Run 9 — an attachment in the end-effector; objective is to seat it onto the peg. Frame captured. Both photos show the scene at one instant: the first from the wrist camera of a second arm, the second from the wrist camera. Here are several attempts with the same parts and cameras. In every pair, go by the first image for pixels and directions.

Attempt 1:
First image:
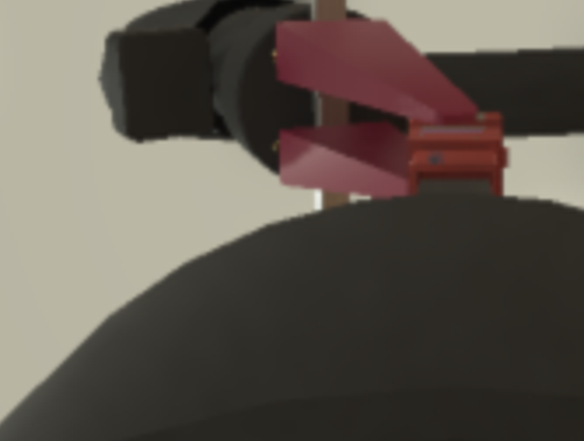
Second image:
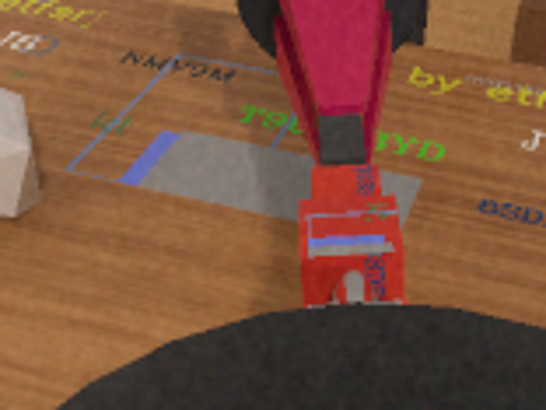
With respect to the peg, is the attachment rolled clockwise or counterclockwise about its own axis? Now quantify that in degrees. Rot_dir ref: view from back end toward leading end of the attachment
0°
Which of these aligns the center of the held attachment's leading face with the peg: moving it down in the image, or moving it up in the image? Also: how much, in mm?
up, 0.1 mm
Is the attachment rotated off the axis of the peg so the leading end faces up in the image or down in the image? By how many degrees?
0°
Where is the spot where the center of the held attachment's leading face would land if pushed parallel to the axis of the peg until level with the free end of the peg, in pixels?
(454,205)
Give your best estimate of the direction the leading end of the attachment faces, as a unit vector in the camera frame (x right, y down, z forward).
[-0.01, 0.13, -0.99]

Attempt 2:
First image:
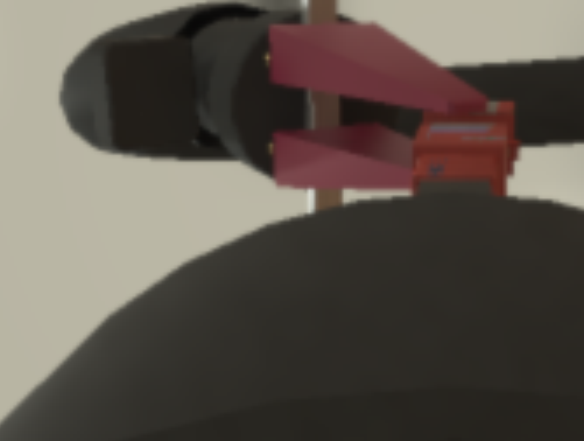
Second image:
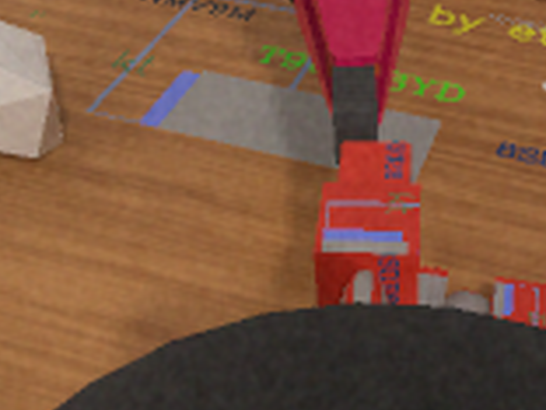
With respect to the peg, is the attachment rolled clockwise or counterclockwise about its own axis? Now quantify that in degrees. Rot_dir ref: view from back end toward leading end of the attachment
clockwise, 1°
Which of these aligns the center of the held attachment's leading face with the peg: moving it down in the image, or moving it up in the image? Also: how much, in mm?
up, 4.3 mm
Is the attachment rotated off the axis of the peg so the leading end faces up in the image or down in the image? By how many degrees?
down, 5°
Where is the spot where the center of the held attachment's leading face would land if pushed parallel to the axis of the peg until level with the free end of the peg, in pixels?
(453,224)
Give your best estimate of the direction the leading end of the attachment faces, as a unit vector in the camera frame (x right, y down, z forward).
[-0.07, 0.23, -0.97]
